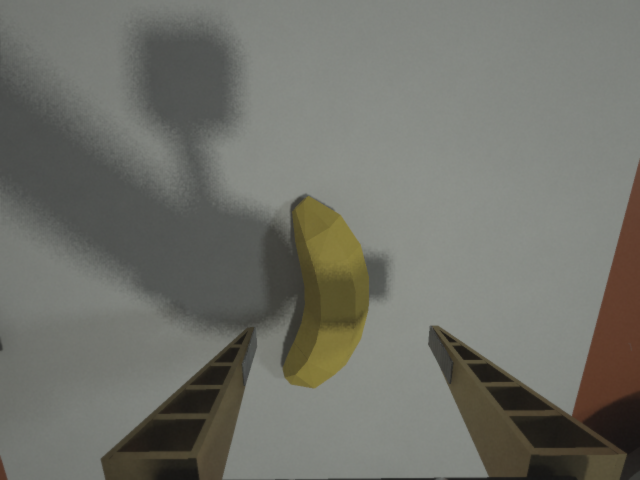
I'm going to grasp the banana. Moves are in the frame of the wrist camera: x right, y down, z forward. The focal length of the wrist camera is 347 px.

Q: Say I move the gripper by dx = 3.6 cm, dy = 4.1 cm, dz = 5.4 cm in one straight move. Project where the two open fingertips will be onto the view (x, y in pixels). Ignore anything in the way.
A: (331, 379) and (459, 378)

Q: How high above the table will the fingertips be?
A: 1.0 cm

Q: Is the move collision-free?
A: No.

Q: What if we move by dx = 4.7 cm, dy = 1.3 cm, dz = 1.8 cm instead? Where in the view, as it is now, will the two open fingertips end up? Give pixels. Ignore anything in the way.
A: (355, 351) and (510, 350)

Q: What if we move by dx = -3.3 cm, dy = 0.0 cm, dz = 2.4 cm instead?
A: (202, 324) and (352, 322)

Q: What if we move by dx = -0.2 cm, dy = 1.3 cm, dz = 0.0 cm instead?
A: (252, 364) and (424, 363)

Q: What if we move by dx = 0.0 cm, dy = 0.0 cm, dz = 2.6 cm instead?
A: (265, 322) and (413, 321)

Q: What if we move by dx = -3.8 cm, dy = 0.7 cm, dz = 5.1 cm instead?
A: (208, 324) and (338, 323)

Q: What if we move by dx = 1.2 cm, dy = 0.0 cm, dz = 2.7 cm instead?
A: (288, 322) and (435, 321)

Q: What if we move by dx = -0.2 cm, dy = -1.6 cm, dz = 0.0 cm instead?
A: (253, 300) and (425, 299)

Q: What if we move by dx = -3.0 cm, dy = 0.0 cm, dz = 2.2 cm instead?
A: (205, 324) and (356, 323)
